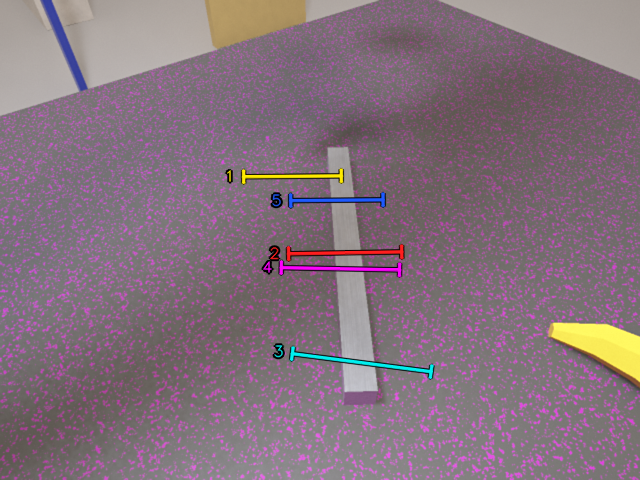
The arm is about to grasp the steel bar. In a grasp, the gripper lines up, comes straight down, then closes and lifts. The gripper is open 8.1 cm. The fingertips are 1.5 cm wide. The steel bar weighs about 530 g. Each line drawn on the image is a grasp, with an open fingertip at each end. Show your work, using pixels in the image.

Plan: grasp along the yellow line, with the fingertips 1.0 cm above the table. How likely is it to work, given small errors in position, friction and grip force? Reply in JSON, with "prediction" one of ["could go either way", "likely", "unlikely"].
Open fingertips: (243, 176) and (341, 175)
Way in: a finger hits the steel bar at (341, 163).
Answer: {"prediction": "unlikely"}
